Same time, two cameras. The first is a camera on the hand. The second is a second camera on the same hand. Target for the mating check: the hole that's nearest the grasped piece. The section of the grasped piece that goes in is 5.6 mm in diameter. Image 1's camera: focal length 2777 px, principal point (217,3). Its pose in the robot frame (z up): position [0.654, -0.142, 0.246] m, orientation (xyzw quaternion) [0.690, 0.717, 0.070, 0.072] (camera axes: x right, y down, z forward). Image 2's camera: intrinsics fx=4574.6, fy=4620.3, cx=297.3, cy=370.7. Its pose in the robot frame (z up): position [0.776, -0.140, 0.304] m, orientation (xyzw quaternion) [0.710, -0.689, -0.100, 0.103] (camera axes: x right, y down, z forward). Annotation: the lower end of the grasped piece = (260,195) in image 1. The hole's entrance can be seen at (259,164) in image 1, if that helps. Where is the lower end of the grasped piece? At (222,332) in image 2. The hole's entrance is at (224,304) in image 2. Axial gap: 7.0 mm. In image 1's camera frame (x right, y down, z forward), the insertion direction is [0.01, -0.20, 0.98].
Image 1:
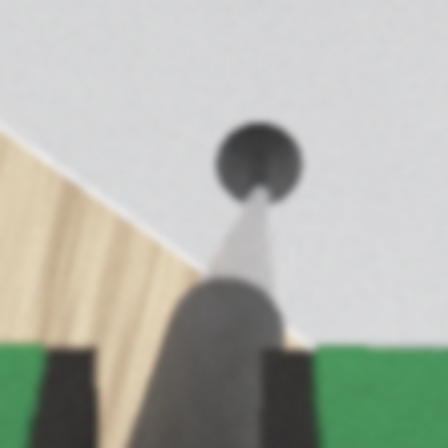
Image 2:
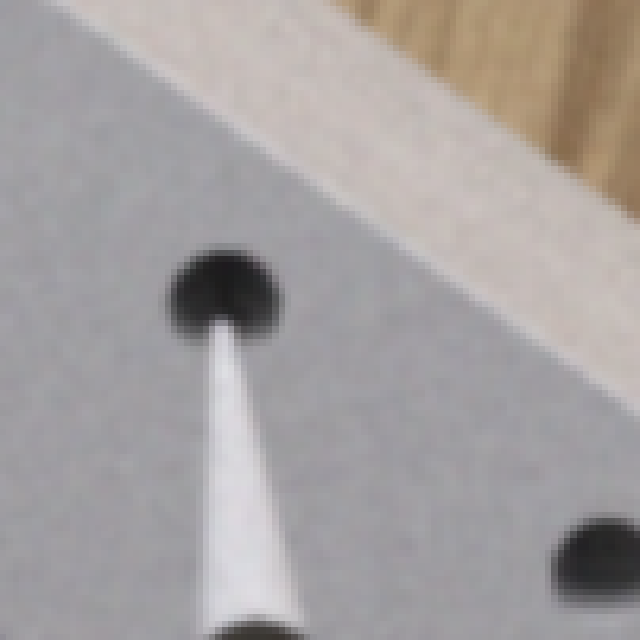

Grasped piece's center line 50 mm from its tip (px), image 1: (220,360)
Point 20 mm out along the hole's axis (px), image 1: (261,242)
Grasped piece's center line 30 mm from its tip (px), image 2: (244,556)
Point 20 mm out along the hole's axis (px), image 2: (219,407)
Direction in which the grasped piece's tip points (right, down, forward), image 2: [-0.05, -0.38, 0.93]
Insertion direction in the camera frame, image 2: [0.00, -0.28, 0.96]
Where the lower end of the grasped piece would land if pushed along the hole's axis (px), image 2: (224,298)
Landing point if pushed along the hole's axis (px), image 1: (259,169)
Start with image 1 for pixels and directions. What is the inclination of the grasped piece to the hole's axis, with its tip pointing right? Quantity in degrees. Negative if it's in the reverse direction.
2.9
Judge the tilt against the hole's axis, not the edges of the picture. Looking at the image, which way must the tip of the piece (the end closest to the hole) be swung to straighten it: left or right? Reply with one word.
left
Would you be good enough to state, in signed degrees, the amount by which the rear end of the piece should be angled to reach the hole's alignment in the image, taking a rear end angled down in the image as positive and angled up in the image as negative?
+5.6°
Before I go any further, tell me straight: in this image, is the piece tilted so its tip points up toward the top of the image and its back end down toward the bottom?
No
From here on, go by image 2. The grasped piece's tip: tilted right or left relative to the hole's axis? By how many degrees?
Left, 3.3°
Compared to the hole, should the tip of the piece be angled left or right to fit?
Right.
